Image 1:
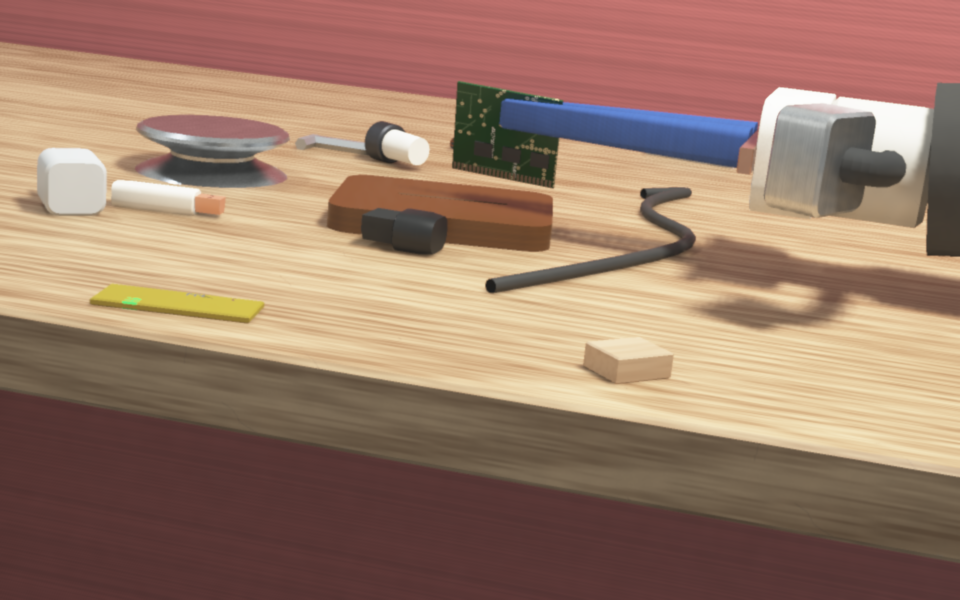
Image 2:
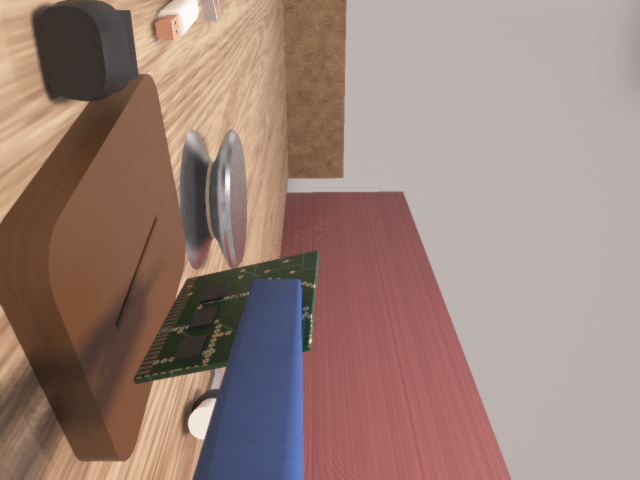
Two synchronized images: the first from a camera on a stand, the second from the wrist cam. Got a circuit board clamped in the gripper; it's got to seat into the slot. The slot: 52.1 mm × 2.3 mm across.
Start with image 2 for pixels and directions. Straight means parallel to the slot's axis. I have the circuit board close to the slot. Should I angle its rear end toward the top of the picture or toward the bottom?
Bottom
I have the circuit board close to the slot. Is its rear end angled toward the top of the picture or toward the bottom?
Top
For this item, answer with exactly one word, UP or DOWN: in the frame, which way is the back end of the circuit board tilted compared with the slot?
UP
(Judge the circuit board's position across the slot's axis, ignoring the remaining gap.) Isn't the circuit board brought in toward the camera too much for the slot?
Yes
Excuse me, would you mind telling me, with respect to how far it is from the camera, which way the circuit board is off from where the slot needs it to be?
Too near the camera
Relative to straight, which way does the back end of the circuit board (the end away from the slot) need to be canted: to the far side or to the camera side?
Far side
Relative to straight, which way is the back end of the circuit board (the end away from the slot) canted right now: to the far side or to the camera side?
Camera side
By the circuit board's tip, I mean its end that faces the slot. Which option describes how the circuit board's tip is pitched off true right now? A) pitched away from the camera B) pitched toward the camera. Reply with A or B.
A
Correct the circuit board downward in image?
No
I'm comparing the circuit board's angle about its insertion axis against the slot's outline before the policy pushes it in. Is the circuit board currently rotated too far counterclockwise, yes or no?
No.
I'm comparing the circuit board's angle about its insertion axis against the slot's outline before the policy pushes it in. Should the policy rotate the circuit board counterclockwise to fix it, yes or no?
Yes.
